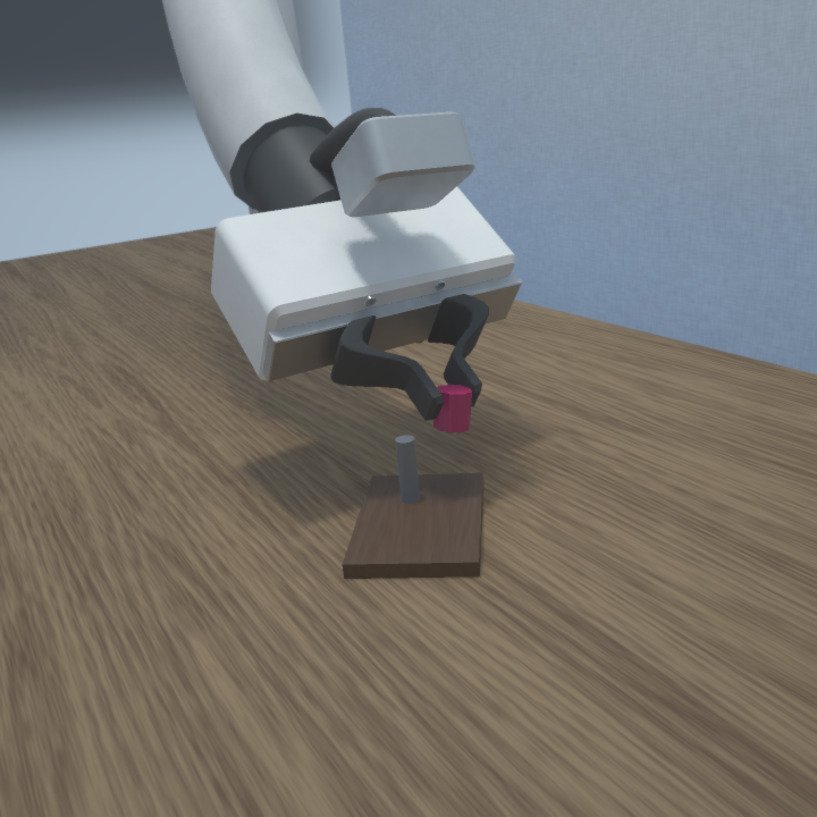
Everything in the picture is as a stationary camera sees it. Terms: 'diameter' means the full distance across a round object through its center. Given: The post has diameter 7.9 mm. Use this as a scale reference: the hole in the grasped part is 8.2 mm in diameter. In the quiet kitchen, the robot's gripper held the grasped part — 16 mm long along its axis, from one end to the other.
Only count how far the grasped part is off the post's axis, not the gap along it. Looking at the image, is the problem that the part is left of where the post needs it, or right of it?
It's right of it.

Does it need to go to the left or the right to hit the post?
left

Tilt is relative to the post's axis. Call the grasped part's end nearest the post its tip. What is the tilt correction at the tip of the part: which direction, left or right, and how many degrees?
Right, 7°

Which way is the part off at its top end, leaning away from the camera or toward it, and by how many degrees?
Away from the camera, 4°

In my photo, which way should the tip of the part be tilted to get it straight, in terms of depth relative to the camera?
Away from the camera

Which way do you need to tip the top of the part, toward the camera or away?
toward

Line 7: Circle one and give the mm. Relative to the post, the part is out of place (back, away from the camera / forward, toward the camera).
Back, away from the camera, 4 mm

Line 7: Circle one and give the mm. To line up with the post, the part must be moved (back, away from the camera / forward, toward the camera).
Forward, toward the camera, 4 mm

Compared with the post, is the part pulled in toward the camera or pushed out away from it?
Pushed out
